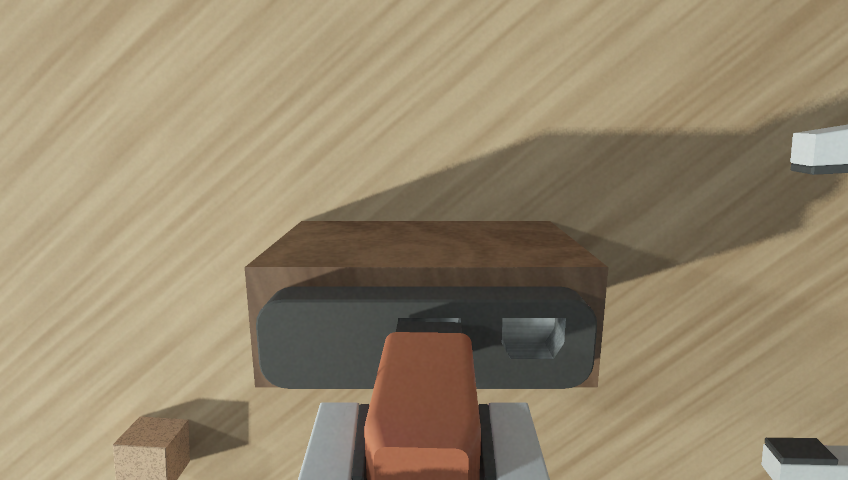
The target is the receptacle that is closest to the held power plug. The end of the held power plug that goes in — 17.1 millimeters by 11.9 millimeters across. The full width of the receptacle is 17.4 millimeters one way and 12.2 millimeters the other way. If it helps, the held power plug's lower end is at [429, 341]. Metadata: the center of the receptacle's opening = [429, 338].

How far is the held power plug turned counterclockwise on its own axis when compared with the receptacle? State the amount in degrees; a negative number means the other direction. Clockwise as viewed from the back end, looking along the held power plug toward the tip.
0
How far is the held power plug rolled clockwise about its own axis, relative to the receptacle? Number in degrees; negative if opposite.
0
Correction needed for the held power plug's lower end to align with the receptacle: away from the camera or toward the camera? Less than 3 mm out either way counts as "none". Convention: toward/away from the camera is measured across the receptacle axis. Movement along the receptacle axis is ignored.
none
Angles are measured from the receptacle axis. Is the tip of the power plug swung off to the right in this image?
Yes.
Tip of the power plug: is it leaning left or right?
Right.
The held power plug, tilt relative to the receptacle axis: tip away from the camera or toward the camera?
Toward
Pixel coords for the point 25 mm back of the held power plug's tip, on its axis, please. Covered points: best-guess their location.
[426, 394]
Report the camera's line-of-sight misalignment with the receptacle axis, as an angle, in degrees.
25
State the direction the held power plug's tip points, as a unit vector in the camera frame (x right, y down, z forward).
[0.04, -0.28, 0.96]
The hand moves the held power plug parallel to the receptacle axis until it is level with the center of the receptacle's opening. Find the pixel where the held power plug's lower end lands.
[429, 338]
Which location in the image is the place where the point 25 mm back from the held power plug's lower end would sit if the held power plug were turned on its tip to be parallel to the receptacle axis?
[430, 389]
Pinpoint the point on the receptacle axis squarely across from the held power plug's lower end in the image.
[429, 341]
